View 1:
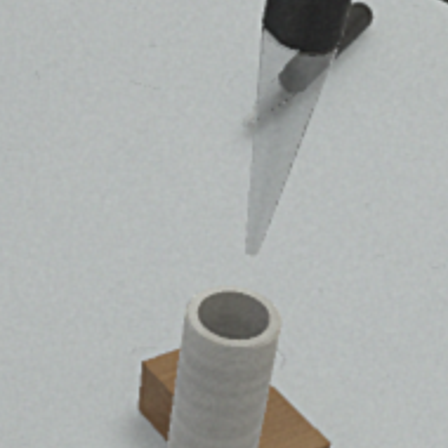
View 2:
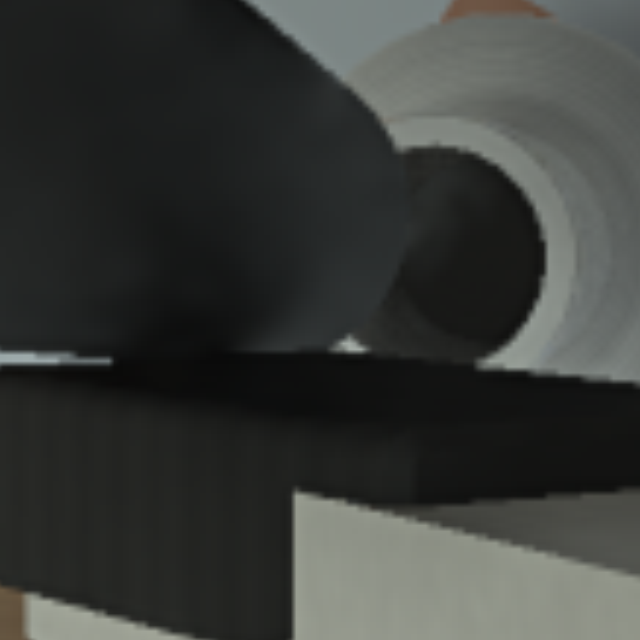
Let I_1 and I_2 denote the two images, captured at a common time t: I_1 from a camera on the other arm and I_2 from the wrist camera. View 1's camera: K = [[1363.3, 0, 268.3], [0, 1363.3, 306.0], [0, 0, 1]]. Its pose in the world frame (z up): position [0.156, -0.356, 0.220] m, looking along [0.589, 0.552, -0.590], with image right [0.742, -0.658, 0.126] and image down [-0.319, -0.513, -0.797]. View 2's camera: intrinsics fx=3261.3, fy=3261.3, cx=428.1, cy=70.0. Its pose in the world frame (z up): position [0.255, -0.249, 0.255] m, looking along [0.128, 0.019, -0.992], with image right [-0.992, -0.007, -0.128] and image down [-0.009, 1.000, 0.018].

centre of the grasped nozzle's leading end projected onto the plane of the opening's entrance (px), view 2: (400, 259)
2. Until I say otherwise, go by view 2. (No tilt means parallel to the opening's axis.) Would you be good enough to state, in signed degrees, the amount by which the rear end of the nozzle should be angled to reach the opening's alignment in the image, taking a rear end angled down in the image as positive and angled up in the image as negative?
+3°
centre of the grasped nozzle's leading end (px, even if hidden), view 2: (375, 262)
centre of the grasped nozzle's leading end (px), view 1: (251, 251)
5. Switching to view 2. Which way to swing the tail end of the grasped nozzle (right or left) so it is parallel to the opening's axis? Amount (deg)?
0°
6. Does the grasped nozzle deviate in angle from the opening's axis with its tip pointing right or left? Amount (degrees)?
0°
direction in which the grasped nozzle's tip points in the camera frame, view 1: [-0.18, 0.72, 0.67]
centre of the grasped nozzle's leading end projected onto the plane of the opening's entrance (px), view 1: (241, 311)
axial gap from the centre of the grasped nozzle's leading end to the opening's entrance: 11.9 mm
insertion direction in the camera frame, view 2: [0.09, 0.04, 1.00]
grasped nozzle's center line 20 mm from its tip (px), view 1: (276, 144)
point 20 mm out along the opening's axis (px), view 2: (392, 264)
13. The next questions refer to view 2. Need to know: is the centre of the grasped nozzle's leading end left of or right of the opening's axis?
left
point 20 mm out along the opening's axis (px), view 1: (250, 211)
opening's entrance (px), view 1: (233, 315)
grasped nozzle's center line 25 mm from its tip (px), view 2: (306, 234)
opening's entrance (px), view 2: (432, 258)
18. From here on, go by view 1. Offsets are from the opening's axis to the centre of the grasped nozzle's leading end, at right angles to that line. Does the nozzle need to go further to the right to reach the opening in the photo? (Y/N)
N
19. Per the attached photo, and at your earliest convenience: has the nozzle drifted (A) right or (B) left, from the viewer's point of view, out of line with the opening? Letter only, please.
A
